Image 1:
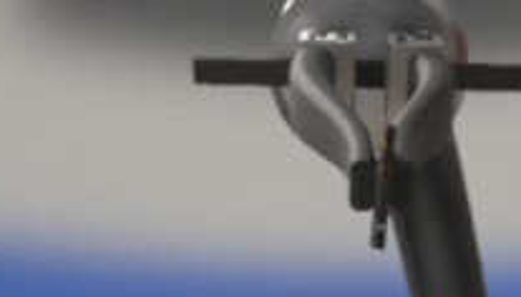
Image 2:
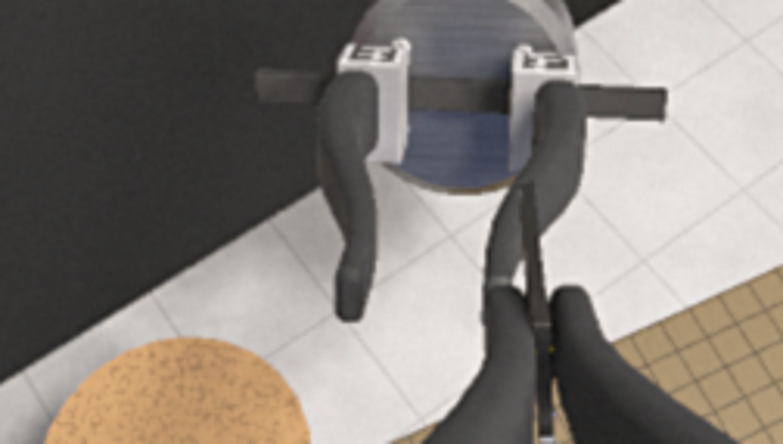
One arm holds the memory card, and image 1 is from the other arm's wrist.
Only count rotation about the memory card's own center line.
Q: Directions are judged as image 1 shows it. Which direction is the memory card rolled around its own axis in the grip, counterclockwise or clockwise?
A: clockwise
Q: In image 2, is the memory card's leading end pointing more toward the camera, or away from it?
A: away
